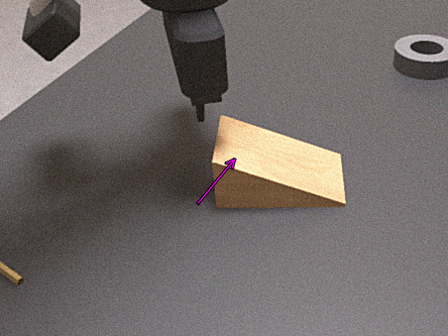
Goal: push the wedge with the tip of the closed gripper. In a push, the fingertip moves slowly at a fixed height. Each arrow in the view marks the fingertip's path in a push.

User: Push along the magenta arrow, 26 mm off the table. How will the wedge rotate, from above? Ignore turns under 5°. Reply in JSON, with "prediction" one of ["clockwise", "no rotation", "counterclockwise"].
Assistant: {"prediction": "clockwise"}
